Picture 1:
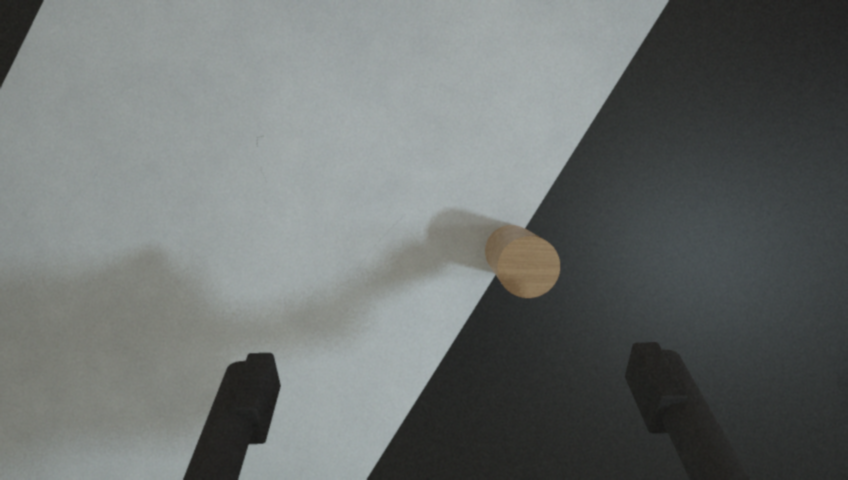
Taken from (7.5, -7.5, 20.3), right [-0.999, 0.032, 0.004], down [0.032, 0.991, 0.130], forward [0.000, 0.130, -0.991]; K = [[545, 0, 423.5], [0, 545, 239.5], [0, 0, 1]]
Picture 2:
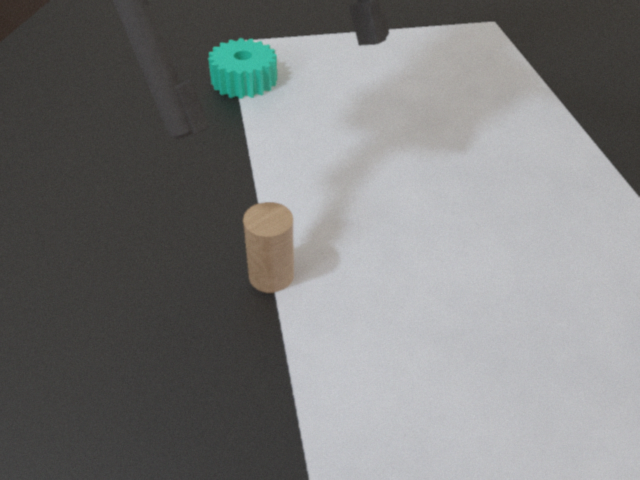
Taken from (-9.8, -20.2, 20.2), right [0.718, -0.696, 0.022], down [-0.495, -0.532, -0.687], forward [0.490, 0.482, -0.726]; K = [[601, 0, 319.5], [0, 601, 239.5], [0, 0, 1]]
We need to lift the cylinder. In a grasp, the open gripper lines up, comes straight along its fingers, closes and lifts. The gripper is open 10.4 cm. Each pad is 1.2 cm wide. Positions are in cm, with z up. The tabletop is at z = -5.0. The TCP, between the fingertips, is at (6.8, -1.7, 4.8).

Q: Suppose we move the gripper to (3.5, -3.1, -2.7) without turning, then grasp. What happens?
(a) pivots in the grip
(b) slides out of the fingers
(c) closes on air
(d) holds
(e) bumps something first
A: d

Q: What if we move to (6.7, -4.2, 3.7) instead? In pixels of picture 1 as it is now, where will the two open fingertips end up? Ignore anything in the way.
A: (282, 279) and (617, 270)

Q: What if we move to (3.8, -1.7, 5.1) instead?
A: (377, 370) and (734, 360)

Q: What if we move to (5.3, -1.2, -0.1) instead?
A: (349, 333) and (618, 325)

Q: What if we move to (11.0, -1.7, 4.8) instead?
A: (134, 373) and (484, 363)

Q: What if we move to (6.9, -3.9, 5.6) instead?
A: (261, 304) and (636, 294)

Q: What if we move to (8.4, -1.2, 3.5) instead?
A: (237, 369) and (560, 360)

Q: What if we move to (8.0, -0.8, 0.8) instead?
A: (275, 354) and (555, 346)

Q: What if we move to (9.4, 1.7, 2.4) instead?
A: (226, 440) and (525, 432)
